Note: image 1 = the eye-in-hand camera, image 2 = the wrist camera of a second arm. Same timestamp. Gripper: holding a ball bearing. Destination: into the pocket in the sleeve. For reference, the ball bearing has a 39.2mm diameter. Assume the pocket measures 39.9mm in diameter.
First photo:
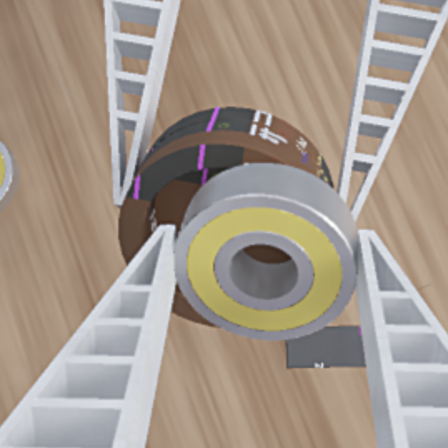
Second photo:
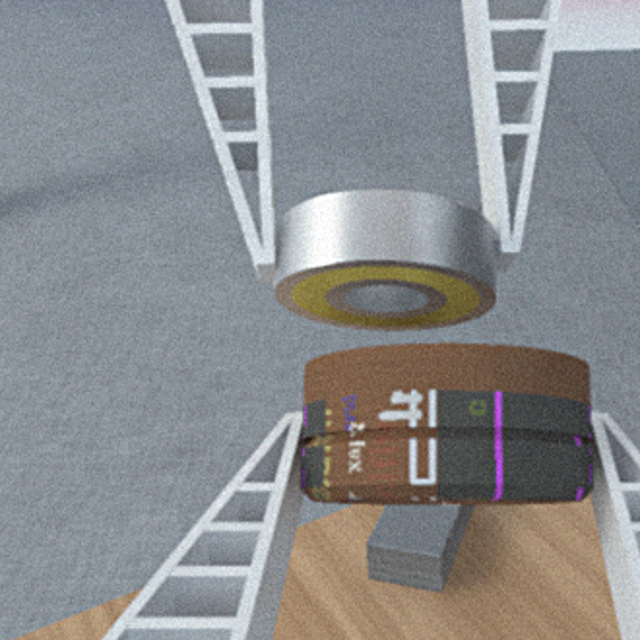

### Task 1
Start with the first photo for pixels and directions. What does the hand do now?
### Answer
Swing the ball bearing's rear end 5° towards the camera, pivoting on its leading end. Move the ball bearing 10.2 mm left and 11.0 mm away from the camera. Then slide it straight in.
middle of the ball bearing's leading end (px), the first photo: [270, 237]
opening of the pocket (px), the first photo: [224, 241]
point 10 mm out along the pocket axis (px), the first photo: [217, 264]
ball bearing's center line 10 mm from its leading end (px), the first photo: [264, 265]
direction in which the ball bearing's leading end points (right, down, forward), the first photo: [0.11, -0.52, 0.85]
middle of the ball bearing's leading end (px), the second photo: [386, 299]
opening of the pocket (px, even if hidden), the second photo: [447, 370]
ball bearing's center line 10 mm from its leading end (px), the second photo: [387, 247]
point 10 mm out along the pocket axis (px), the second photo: [447, 317]
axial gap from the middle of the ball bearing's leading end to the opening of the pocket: 11.0 mm
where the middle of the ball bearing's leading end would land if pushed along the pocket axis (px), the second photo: [385, 360]
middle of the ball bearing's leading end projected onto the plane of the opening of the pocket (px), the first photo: [274, 213]
